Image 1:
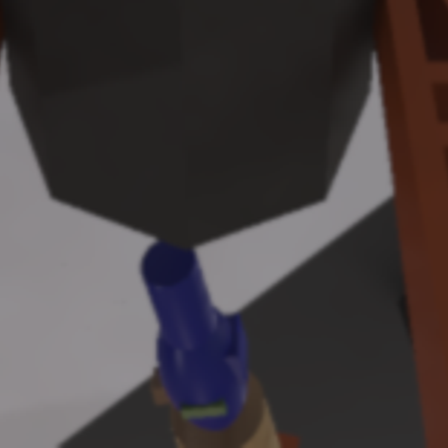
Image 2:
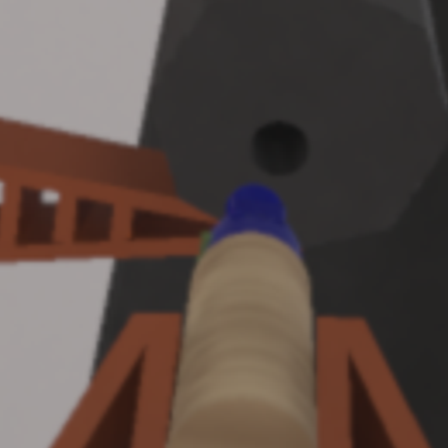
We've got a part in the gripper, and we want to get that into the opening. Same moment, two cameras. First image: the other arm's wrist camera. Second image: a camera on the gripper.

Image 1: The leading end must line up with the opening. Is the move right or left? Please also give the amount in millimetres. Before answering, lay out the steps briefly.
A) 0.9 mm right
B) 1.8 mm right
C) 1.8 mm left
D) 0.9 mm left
Leading end at [168, 261], opening at [146, 107]
Gap along the axis ≈ 23.0 mm
Pushed straight in, it lands at [163, 130]
Its miss has a component of 16.1 px right
Scale that way ≈ 9.1 px/mm
Offset = 16.1 / 9.1 = 1.8 mm
Final answer: C

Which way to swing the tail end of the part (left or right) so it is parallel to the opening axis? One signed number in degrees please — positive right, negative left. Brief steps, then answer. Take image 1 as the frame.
Leading end at [168, 261]
30 mm back along its center line: [217, 410]
If it were straight, that would be at [173, 408]
The difference has a component of 44.1 px right
At about 7.9 px/mm, that's 44.1 / 7.9 = 5.6 mm
Its tail end leans asin(5.6 / 30) = 11° that way, so its leading end points left
Final answer: -11

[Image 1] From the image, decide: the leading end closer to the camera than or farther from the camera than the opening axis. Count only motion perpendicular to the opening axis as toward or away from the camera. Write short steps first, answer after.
Image 1: leading end at [168, 261], opening at [146, 107]
Image 2: leading end at [254, 211], opening at [279, 148]
Let g be the gap along the axis, d the offset away from image 1's camera, and s the offset to the right in image 1
s ≈ 1.8 mm
In image 1 it looks 17.2 mm out along the axis: 0.64 g - 0.77 d + 0.01 s = 17.2
In image 2 it looks -2.8 mm across the axis (right is positive): 0.98 d + 0.18 s = -2.8
Solving: g = 23.0 mm, d = -3.2 mm
Final answer: closer

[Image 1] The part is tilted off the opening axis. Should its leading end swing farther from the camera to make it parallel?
no
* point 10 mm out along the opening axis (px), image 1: [148, 166]
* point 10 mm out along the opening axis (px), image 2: [278, 182]
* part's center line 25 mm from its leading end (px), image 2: [251, 276]
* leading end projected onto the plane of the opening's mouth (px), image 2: [258, 131]

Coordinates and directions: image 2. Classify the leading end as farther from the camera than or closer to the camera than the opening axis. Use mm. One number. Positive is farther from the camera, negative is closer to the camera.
-2.3

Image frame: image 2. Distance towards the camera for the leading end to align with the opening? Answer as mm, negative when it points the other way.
-2.3
